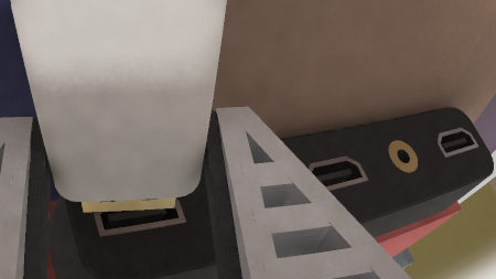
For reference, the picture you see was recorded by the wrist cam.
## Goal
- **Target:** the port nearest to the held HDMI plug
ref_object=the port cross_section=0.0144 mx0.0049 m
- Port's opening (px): (138, 211)
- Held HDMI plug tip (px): (128, 198)
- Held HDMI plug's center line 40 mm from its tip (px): (119, 15)
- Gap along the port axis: 12.2 mm
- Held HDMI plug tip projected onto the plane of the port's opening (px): (109, 227)

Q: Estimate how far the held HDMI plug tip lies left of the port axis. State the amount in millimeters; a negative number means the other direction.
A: +5.4

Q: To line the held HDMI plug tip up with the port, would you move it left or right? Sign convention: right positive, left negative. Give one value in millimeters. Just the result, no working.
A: +5.4

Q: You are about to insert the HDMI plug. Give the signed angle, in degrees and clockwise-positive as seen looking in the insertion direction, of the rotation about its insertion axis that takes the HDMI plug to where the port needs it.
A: -14°

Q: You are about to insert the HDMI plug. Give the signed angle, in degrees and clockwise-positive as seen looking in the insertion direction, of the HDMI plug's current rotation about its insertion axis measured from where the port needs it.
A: +14°

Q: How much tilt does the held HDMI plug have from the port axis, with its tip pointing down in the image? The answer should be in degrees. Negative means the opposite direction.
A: +1

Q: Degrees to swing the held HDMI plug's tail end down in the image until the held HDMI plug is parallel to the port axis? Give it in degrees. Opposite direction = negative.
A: +1

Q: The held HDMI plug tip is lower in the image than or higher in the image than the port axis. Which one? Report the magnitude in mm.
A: Lower, 3.8 mm

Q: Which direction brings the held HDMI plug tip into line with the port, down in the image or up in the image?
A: Up

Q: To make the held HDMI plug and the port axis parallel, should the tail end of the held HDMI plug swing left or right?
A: Right

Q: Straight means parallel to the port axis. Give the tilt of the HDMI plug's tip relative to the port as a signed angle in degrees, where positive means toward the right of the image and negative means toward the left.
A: +17°
